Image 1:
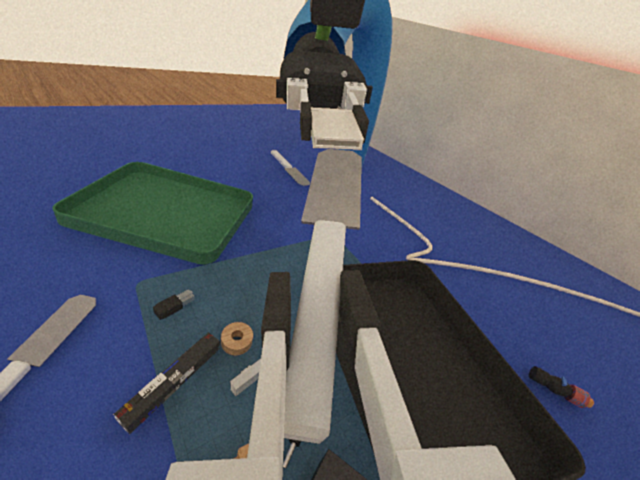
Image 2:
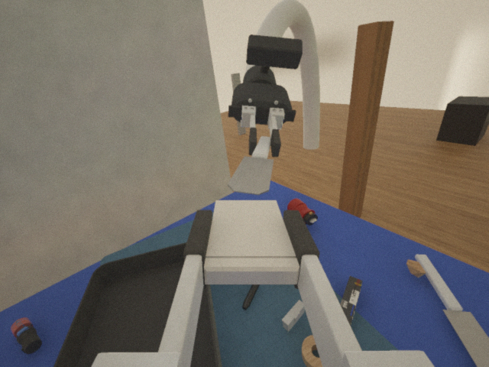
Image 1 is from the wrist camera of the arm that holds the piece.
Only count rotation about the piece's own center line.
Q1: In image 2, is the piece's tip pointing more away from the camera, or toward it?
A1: toward
